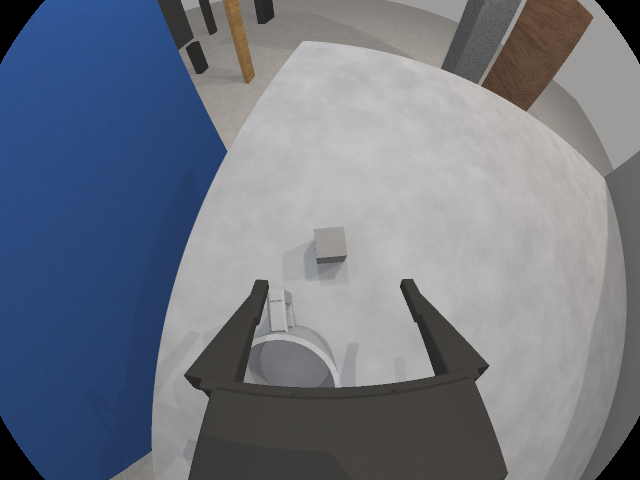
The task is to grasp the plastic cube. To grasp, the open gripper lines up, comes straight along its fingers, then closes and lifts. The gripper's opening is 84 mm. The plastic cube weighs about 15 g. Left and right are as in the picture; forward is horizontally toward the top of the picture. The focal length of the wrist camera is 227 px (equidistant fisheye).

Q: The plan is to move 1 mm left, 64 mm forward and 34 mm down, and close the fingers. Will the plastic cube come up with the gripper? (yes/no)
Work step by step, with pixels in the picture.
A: Open fingertips: [280, 212] and [378, 213]
Their height above the table: 34 mm
Way in: clear.
Between the pads: nothing. They close 10 mm to the side of it.
Answer: no

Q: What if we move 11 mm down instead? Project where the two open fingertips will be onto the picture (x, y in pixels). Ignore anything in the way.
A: [272, 285] and [394, 285]

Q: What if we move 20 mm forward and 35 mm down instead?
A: [279, 263] and [384, 263]
